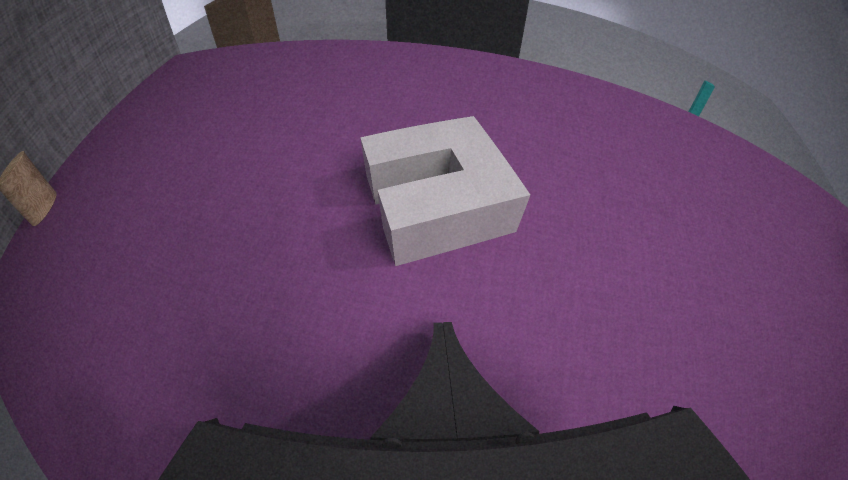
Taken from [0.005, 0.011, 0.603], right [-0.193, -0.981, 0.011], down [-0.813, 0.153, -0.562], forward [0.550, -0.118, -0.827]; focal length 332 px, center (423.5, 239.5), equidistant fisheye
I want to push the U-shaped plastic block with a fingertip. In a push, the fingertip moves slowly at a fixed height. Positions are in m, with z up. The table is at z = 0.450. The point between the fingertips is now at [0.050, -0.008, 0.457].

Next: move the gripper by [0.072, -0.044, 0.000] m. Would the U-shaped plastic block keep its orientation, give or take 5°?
No

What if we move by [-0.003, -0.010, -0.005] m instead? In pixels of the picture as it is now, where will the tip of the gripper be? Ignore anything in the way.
[464, 337]

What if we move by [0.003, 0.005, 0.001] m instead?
[429, 328]

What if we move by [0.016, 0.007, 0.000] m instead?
[420, 303]

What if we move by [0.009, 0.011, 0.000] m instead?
[416, 319]
